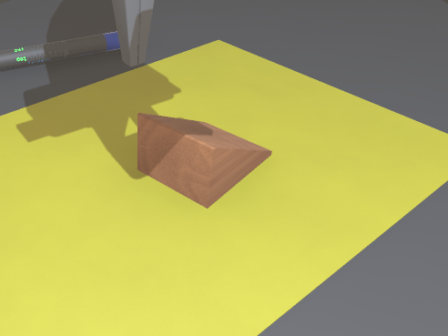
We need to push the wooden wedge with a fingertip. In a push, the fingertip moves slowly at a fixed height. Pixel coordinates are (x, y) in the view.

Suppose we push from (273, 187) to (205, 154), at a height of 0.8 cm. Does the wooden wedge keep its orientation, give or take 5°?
No.
